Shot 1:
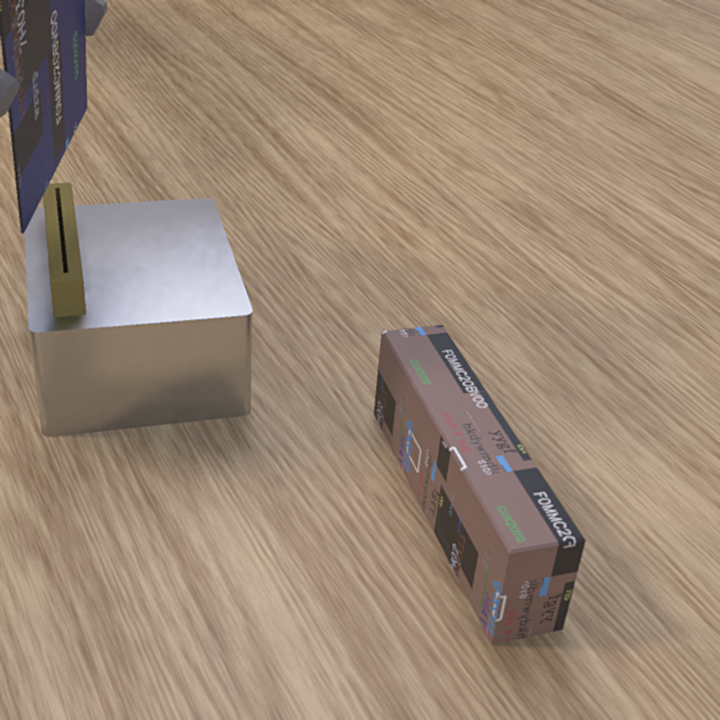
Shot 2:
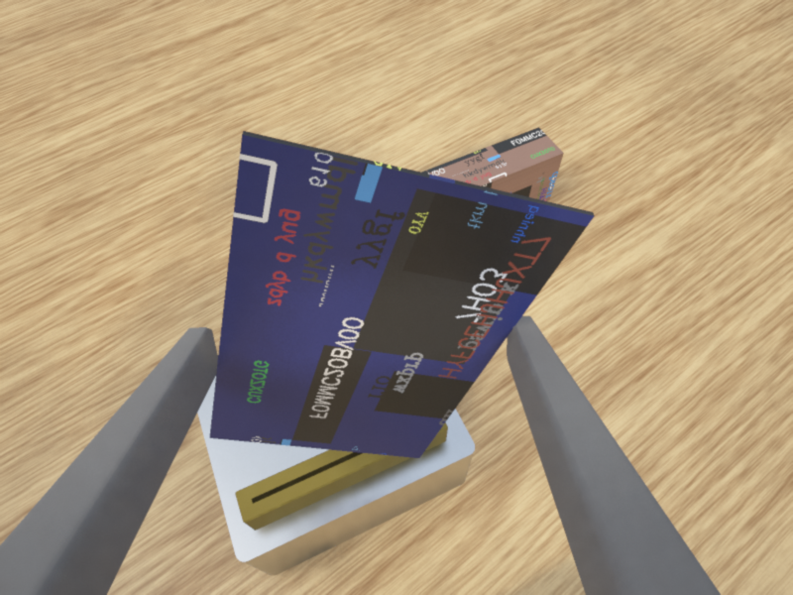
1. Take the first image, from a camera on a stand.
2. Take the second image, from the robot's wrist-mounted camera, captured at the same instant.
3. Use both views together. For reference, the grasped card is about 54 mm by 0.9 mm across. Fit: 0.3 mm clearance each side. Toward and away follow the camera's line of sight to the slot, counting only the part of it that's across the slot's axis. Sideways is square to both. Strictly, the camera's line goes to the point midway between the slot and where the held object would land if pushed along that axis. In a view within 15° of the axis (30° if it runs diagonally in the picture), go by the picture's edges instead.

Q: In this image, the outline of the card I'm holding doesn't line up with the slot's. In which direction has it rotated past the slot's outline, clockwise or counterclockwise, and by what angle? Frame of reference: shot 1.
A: Clockwise, 23°.

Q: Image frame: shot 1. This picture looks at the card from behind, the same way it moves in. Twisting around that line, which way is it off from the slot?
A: Clockwise.

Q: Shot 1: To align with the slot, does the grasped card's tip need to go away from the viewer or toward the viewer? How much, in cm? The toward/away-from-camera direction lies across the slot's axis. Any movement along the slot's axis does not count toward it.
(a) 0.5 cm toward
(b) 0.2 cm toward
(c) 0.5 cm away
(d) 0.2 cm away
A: a

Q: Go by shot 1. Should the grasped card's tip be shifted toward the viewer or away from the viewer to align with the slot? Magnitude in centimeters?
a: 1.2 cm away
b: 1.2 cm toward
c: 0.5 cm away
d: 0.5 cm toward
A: d

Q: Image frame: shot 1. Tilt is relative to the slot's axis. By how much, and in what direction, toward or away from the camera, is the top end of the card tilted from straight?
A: 21° toward the camera

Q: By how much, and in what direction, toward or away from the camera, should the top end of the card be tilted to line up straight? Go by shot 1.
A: 21° away from the camera
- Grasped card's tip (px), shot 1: (55, 167)
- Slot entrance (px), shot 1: (61, 227)
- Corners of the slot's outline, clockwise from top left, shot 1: (55, 189), (59, 188), (68, 271), (63, 271)
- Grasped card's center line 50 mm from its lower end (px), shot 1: (47, 28)
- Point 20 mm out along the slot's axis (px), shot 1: (55, 165)
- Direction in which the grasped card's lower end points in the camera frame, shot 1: [-0.18, 0.57, 0.80]
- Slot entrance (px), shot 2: (344, 459)
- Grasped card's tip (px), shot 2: (319, 447)
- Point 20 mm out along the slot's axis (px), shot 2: (335, 436)
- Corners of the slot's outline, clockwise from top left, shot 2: (254, 497), (426, 419), (428, 423), (255, 502)
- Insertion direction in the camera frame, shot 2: [0.03, 0.54, 0.84]
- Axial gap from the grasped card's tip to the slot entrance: 1.7 cm
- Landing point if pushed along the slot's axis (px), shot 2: (328, 466)
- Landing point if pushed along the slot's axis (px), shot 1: (60, 220)

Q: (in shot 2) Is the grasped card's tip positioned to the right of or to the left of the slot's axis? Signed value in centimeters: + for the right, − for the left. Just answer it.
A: -0.5

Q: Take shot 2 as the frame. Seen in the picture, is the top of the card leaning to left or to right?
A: right
